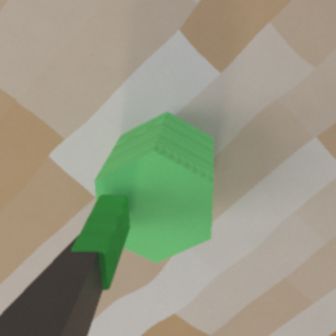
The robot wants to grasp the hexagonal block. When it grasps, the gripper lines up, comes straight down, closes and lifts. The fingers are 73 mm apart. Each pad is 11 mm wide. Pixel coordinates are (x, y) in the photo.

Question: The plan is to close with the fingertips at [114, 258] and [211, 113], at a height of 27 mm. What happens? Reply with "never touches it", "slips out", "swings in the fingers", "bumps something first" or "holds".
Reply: holds
